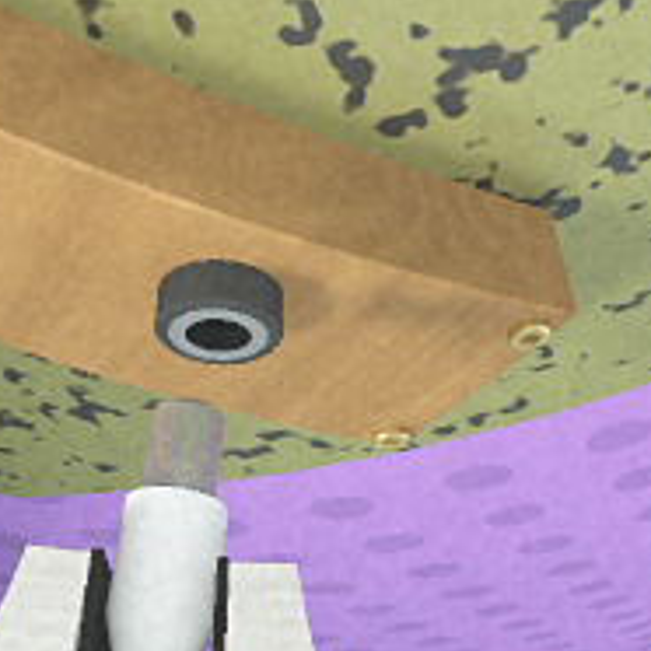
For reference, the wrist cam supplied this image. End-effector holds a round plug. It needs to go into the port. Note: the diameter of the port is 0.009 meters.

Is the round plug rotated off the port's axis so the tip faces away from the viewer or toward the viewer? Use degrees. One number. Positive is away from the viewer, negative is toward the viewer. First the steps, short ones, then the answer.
Tip at (191, 409)
30 mm back along its center line: (159, 631)
If it were straight, that would be at (174, 635)
The difference has a component of 2.3 px toward the viewer
At about 1.92 px/mm, that's 2.3 / 1.92 = 1.2 mm
Its rear end leans asin(1.2 / 30) = 2° that way, so its tip points away from the viewer
Answer: +2
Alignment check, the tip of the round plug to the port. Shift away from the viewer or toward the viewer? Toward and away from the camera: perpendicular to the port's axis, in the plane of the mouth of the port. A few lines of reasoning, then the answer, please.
Tip at (191, 409), port at (218, 335)
Gap along the axis ≈ 13.7 mm
Pushed straight in, it lands at (198, 321)
Its miss has a component of 13.0 px toward the viewer
Scale that way ≈ 3.81 px/mm
Offset = 13.0 / 3.81 = 3.4 mm
Answer: Away
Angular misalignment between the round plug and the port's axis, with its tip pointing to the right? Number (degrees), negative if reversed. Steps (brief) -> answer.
Tip at (191, 409)
30 mm back along its center line: (159, 631)
If it were straight, that would be at (174, 635)
The difference has a component of 15.8 px to the left
At about 9.65 px/mm, that's 15.8 / 9.65 = 1.6 mm
Its rear end leans asin(1.6 / 30) = 3° that way, so its tip points to the right
Answer: +3
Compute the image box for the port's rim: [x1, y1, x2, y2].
[184, 318, 251, 351]
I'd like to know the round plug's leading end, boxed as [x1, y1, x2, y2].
[166, 397, 215, 420]
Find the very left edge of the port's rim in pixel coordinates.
(184, 332)
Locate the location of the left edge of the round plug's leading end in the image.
(166, 406)
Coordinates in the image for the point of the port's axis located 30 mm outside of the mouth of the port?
(206, 538)
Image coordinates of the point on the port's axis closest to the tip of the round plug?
(213, 422)
